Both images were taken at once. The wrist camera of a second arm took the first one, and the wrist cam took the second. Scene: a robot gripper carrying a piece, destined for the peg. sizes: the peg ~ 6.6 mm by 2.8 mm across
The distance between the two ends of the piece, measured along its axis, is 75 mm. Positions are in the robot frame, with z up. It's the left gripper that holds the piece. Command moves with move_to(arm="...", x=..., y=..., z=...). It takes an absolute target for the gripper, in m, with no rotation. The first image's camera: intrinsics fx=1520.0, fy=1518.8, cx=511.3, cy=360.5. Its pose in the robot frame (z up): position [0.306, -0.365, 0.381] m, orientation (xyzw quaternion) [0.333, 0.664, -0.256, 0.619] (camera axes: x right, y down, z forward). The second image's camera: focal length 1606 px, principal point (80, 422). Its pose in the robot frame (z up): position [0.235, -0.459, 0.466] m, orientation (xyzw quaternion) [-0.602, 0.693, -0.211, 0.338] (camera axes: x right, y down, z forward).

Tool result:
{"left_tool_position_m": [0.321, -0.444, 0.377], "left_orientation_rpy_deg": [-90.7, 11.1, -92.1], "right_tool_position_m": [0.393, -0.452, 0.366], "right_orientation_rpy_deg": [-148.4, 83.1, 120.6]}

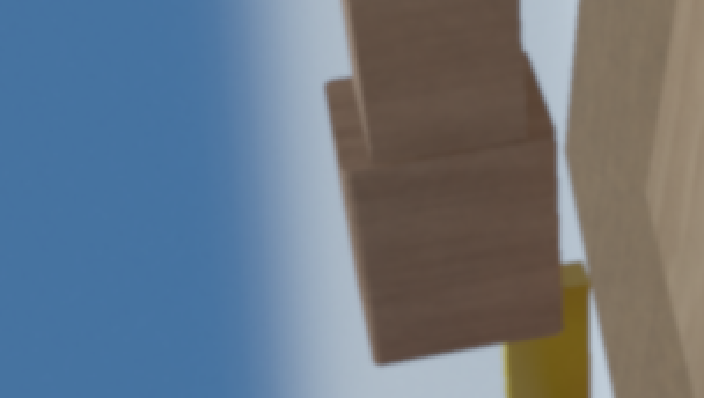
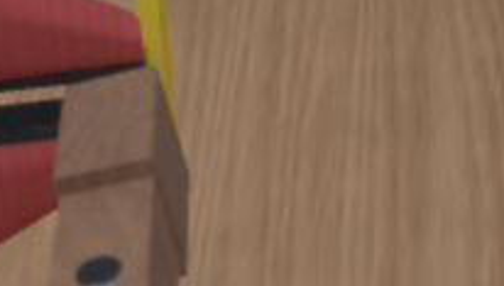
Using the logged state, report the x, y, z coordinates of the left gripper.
[0.321, -0.444, 0.377]
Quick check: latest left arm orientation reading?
[-90.7, 11.1, -92.1]
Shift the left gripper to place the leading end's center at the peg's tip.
move_to(arm="left", x=0.321, y=-0.447, z=0.370)
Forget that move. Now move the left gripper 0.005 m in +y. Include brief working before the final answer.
Now at [0.321, -0.444, 0.377]
Move by [0.000, 0.005, 0.000]
x: 0.321 + 0.000 = 0.321
y: -0.444 + 0.005 = -0.439
z: 0.377 + 0.000 = 0.377
Answer: move_to(arm="left", x=0.321, y=-0.439, z=0.377)
